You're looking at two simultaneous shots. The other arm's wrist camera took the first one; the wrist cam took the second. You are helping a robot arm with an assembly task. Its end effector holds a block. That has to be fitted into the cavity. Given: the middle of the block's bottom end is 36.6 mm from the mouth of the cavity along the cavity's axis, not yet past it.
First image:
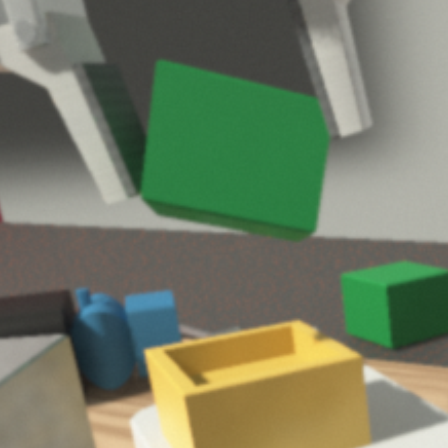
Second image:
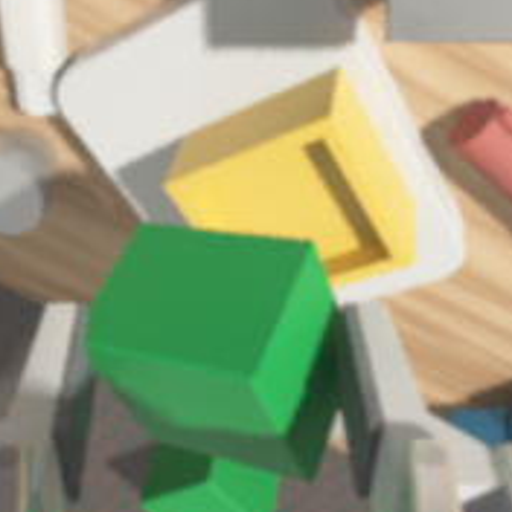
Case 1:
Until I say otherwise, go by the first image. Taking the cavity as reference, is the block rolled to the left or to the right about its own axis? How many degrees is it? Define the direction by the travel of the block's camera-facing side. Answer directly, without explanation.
Left, 16 degrees

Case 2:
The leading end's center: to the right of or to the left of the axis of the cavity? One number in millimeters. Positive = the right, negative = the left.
0.3

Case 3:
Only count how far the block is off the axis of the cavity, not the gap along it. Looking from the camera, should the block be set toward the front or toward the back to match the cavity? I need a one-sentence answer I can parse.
It should be set toward the back.

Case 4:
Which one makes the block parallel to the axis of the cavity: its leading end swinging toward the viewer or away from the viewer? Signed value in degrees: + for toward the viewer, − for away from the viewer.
-11

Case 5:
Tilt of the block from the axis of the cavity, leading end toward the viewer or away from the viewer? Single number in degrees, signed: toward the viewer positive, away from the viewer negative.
11

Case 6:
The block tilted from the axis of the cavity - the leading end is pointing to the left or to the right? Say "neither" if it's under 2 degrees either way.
Left

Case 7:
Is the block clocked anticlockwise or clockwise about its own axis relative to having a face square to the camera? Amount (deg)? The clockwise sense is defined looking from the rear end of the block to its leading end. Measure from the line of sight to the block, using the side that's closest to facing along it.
0 degrees

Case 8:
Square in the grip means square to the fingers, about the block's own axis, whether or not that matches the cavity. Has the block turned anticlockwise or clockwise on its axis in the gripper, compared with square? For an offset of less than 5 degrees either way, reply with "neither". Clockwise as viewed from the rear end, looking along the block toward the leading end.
Anticlockwise
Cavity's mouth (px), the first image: (249, 352)
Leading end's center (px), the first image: (230, 224)
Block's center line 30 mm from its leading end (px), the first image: (246, 101)
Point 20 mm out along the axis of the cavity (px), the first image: (238, 281)
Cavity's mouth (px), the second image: (288, 225)
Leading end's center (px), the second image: (252, 288)
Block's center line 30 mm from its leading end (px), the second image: (193, 412)
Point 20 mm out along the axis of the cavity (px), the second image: (277, 276)
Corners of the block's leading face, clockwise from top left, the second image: (146, 222), (312, 239), (355, 351), (207, 324)
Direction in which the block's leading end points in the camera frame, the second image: [0.40, -0.75, 0.53]
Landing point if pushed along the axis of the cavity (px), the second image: (277, 189)
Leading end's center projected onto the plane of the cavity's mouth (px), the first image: (252, 363)

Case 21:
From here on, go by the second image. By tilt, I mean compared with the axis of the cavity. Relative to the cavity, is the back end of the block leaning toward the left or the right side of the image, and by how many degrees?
Toward the left side, 10 degrees

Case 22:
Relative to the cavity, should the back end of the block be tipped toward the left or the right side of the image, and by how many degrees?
Toward the right side, 10 degrees

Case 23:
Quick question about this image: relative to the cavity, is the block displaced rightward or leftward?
It's displaced leftward.

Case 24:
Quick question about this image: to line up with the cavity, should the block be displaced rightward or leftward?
It should be displaced rightward.
